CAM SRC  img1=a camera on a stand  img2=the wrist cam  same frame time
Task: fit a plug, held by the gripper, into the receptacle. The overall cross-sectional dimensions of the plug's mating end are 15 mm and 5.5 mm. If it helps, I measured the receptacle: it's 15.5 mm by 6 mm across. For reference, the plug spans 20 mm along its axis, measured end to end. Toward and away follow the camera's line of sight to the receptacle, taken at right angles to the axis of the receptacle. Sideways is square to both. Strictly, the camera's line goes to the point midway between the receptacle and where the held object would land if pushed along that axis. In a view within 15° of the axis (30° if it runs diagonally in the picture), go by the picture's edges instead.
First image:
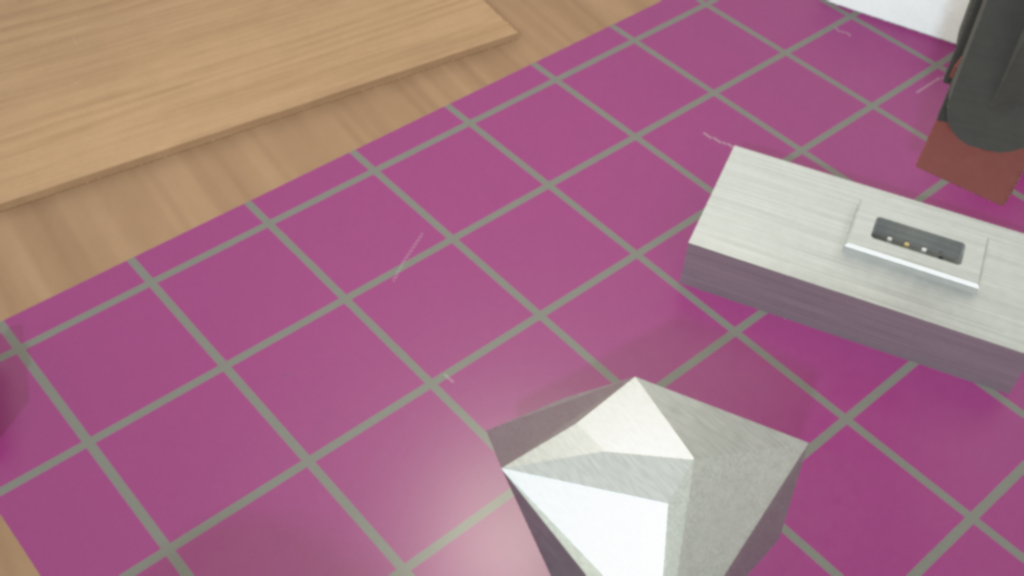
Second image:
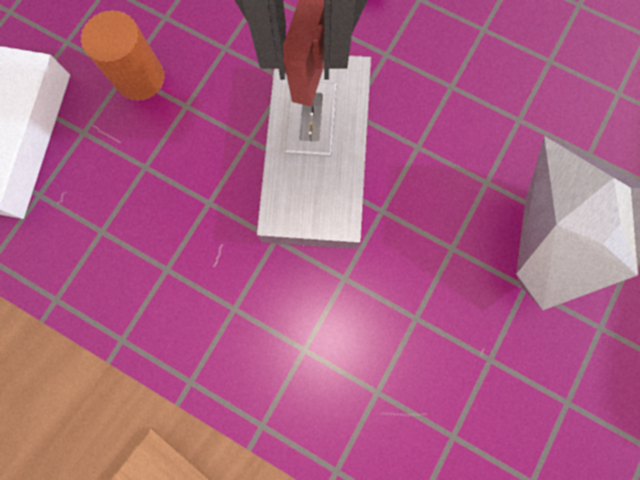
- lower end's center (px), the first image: (963, 178)
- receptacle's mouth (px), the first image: (918, 240)
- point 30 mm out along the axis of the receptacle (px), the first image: (979, 100)
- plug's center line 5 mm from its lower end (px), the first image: (975, 154)
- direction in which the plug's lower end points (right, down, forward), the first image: [-0.10, 0.70, 0.71]
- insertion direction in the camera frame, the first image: [-0.05, 0.68, 0.73]
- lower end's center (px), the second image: (309, 80)
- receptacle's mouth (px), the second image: (311, 116)
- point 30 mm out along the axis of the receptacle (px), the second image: (306, 54)
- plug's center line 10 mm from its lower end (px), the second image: (306, 55)
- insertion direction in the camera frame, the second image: [0.01, 0.20, 0.98]
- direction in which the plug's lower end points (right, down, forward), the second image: [0.05, 0.23, 0.97]
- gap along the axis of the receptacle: 15 mm
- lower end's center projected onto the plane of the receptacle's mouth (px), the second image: (311, 108)
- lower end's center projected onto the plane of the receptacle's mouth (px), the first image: (933, 244)
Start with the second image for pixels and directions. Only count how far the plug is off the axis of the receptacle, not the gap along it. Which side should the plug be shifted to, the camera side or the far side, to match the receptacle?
The camera side, 3 mm.
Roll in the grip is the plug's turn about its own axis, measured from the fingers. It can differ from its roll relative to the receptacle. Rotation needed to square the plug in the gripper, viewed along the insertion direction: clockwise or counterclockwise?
Counterclockwise
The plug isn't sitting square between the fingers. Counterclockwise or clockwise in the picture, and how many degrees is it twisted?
Clockwise, 16°
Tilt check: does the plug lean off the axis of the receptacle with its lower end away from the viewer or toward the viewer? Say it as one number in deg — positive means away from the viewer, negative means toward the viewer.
-2
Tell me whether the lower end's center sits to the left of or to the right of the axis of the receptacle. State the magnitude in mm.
0 mm
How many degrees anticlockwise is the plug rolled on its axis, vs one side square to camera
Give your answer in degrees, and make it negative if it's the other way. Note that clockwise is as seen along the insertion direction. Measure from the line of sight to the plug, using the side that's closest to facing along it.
-23
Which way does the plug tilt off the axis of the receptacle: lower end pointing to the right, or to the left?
right
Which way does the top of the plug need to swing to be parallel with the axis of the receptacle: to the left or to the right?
right
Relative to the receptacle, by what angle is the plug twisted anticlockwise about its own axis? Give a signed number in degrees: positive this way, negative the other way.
-12
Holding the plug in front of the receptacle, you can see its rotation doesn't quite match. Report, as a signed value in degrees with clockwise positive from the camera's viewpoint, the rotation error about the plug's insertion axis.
+12 degrees
